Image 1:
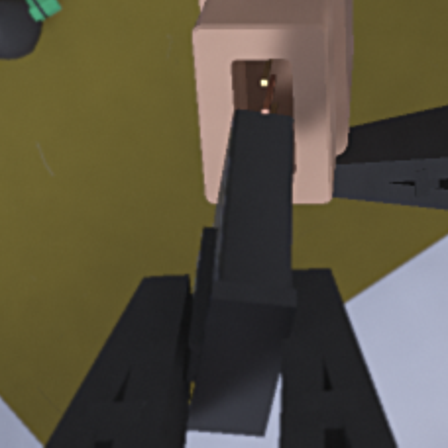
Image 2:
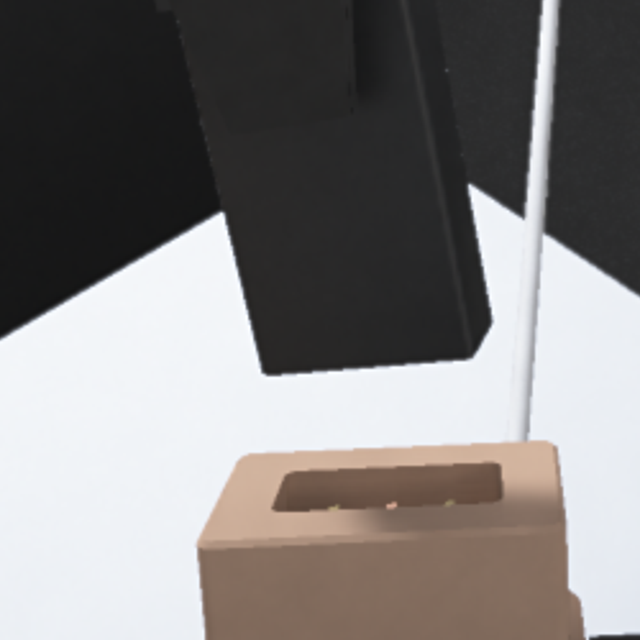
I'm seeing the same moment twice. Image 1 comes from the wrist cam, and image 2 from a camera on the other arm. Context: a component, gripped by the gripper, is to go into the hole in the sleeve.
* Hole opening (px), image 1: [264, 118]
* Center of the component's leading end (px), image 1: [253, 166]
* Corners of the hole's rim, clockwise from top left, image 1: [230, 59], [291, 59], [296, 175], [238, 175]
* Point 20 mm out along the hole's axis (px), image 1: [242, 215]
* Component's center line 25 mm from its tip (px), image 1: [241, 345]
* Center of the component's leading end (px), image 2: [379, 350]
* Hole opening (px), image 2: [390, 486]
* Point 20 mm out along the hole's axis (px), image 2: [374, 216]
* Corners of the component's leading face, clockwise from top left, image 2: [293, 341], [496, 323], [475, 361], [259, 379]
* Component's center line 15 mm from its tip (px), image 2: [336, 146]
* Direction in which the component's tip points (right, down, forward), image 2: [0.15, 0.95, 0.29]
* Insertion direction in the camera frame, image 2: [0.03, 0.98, 0.22]
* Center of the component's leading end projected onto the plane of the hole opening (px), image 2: [387, 486]
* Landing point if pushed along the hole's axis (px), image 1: [263, 120]
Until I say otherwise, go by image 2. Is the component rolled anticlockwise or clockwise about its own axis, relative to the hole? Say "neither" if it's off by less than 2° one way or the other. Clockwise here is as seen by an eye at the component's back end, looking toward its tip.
Clockwise
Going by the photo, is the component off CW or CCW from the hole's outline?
It's off 12° CW.
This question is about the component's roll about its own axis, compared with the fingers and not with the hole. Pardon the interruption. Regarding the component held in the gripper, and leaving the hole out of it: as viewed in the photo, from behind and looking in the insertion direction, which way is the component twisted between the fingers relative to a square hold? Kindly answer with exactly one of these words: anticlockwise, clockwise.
clockwise
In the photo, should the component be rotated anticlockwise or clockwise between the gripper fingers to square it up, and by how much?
It should be rotated 12° anticlockwise between the fingers.
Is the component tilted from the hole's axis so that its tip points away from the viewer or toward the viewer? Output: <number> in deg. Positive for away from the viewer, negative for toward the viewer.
3
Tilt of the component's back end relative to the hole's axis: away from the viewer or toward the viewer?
Toward
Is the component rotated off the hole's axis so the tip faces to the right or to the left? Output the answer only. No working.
Right
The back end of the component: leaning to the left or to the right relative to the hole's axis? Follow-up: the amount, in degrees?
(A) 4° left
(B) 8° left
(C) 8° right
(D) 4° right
B
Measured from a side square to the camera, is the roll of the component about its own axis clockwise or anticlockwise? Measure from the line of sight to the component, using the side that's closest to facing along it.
Clockwise
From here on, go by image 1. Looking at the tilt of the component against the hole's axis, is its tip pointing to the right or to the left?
Left
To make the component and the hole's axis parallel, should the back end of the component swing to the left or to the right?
Left
